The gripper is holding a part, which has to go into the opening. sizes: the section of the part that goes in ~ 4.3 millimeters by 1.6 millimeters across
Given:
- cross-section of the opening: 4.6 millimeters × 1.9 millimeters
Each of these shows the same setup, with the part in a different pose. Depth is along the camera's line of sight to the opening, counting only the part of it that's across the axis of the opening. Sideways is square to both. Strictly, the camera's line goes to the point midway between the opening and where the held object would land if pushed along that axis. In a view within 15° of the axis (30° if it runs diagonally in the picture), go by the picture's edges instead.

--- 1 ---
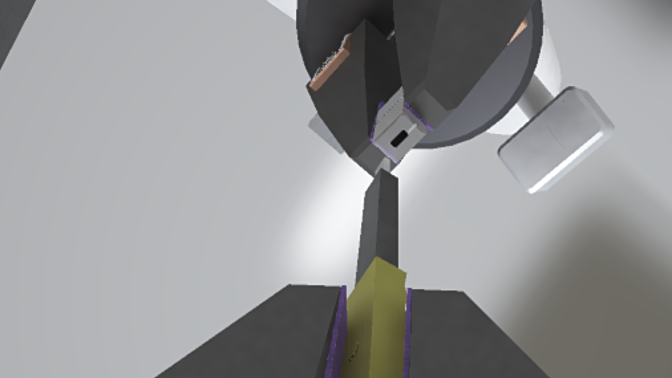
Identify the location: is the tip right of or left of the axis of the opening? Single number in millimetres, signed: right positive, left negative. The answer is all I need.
-3.1
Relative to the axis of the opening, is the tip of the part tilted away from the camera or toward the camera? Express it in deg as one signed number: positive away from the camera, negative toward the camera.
2
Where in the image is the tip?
(382, 165)
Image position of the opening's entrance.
(399, 138)
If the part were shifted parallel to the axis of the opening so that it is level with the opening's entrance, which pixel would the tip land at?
(384, 152)
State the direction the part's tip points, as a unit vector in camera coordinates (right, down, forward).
[-0.05, -0.51, 0.86]

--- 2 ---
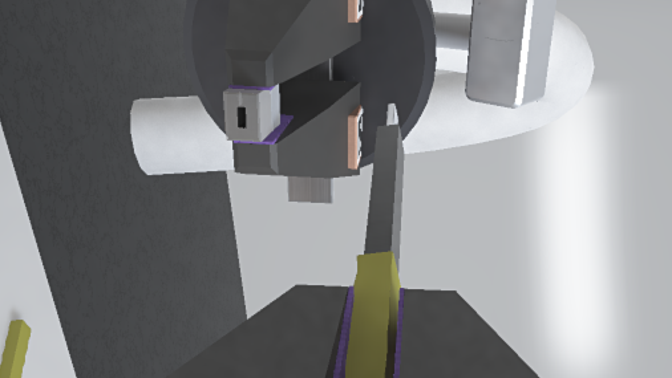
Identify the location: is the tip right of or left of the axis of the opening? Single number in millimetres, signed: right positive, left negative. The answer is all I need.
32.8
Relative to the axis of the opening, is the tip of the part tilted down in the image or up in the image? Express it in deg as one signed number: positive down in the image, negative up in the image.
-18
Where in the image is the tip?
(393, 112)
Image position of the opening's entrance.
(241, 117)
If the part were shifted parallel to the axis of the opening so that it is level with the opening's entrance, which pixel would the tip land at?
(393, 111)
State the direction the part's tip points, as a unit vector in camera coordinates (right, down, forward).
[-0.01, -0.67, 0.74]

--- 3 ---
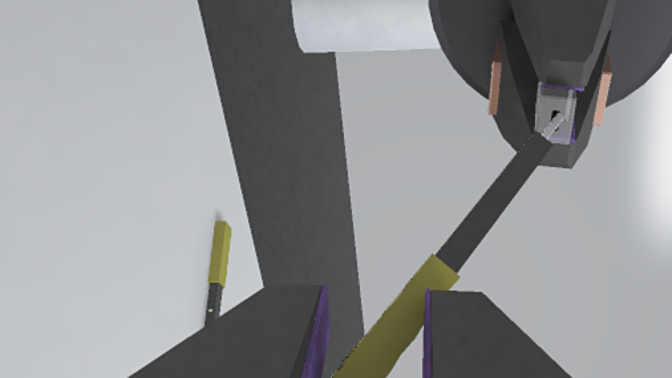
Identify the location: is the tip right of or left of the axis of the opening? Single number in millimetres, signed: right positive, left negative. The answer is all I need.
0.3
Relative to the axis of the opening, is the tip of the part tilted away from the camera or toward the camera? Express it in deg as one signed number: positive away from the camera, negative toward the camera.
-6
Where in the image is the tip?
(556, 120)
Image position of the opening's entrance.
(555, 120)
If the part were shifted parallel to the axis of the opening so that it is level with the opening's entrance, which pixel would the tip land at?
(556, 110)
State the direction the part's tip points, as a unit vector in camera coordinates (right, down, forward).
[0.46, -0.62, 0.64]

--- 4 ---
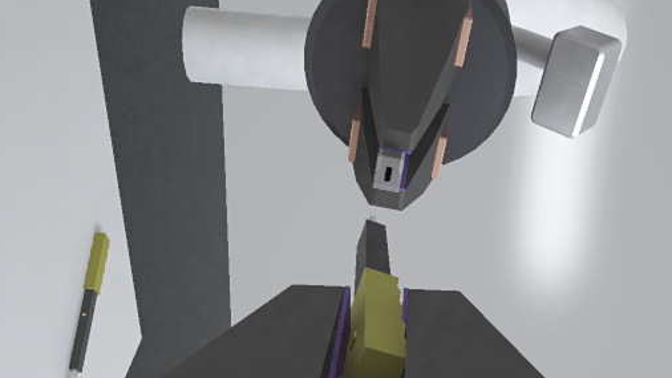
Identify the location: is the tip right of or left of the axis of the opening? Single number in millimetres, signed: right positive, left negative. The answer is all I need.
-1.8
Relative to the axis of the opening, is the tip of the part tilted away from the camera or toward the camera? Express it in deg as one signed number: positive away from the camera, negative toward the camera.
14
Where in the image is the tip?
(370, 224)
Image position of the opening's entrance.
(388, 174)
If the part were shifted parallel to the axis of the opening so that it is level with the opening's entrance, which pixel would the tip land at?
(385, 157)
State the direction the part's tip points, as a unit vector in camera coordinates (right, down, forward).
[-0.10, -0.32, 0.94]

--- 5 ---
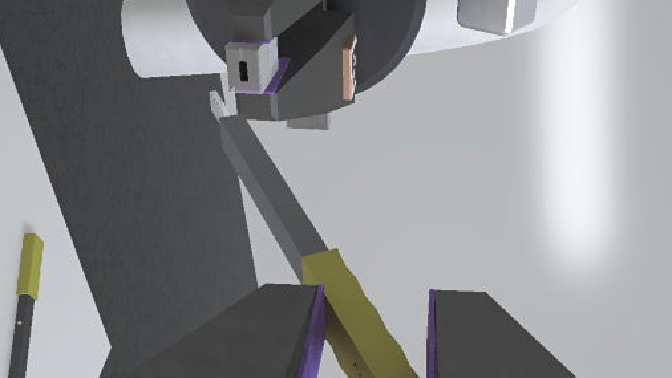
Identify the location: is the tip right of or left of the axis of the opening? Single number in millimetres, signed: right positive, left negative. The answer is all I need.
0.0
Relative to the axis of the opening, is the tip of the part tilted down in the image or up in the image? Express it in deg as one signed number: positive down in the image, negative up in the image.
-14
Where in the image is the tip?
(213, 100)
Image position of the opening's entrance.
(243, 71)
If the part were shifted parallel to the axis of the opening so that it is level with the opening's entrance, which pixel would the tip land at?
(242, 65)
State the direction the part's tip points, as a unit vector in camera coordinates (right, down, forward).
[-0.48, -0.66, 0.58]

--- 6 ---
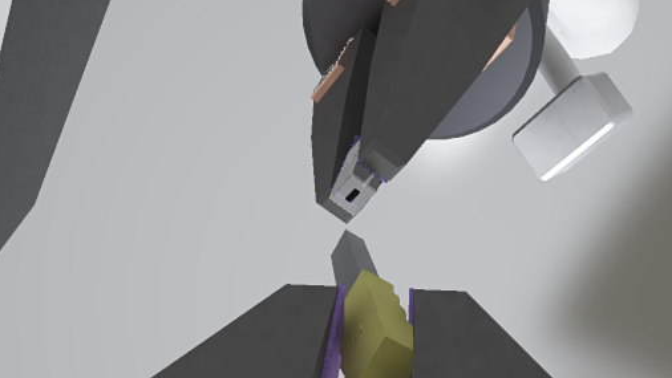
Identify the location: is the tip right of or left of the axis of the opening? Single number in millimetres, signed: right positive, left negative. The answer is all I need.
1.6
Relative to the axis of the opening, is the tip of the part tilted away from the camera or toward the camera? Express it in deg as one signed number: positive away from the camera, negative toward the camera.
31
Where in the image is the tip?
(343, 237)
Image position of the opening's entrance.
(352, 195)
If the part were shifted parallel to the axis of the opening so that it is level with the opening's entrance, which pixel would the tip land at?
(359, 196)
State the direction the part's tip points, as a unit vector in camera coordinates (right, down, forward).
[-0.18, -0.27, 0.94]

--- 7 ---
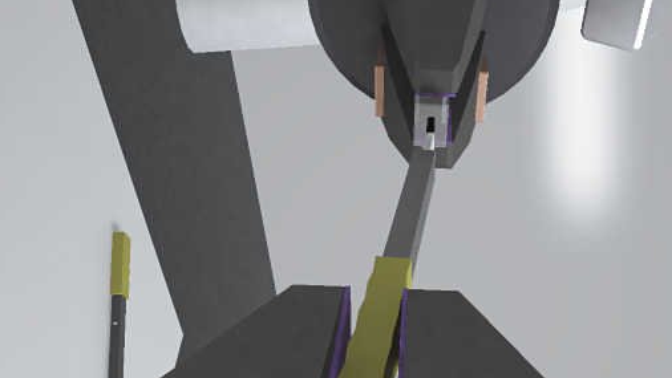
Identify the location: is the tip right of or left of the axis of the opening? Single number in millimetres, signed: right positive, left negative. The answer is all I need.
0.0
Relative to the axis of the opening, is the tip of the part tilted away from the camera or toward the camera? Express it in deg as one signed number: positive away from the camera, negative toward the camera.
0
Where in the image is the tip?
(430, 141)
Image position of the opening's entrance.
(430, 126)
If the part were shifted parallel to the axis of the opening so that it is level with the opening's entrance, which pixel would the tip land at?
(430, 126)
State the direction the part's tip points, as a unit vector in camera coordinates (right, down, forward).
[0.10, -0.59, 0.80]

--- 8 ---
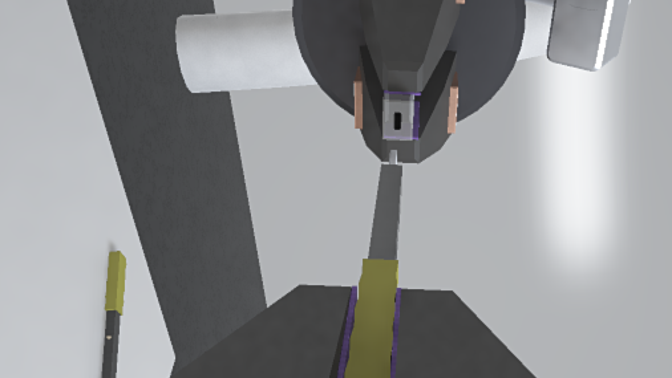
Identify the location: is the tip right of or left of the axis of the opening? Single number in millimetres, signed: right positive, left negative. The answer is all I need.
0.0
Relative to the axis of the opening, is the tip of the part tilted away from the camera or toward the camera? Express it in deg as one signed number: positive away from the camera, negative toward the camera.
0
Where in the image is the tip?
(393, 158)
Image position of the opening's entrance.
(397, 121)
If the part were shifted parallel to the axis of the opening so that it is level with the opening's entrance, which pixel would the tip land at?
(397, 121)
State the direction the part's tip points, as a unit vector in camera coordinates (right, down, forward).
[-0.02, -0.53, 0.84]
